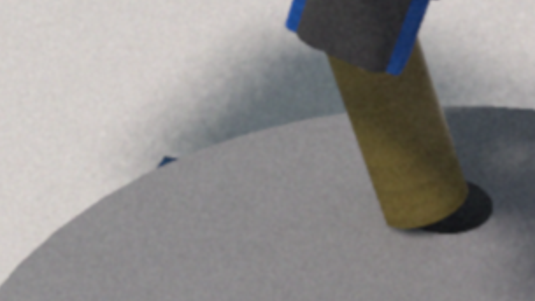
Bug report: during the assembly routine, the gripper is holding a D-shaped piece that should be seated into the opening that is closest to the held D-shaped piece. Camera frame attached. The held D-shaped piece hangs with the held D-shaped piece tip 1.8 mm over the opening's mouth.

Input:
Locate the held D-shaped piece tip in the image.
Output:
[422, 201]

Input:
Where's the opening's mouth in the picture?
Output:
[444, 205]

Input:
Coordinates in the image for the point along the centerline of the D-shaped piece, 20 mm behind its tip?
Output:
[387, 98]

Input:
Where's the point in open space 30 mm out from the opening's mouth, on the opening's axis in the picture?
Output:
[453, 52]

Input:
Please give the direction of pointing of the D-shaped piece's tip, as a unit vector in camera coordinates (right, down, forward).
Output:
[0.31, 0.80, 0.52]

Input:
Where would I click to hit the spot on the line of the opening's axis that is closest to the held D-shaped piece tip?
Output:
[445, 196]

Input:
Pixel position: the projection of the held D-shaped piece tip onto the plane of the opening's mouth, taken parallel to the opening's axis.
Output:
[422, 209]

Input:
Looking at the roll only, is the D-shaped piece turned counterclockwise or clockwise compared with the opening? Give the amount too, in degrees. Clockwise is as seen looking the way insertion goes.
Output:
0 degrees

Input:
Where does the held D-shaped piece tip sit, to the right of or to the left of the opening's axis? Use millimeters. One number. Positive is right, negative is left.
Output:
-4

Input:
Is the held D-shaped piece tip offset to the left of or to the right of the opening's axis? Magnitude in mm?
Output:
Left, 4 mm

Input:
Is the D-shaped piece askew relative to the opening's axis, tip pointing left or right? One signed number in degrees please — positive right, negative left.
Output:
19

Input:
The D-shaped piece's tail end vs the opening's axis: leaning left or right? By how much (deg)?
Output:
Left, 19 degrees

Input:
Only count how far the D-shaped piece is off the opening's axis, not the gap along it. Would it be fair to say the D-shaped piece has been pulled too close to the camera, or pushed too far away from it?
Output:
pulled

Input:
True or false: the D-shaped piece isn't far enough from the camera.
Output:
True

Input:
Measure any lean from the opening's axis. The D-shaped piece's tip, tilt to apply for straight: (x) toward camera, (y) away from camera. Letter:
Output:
y

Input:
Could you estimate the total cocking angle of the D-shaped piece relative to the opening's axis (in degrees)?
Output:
20 degrees
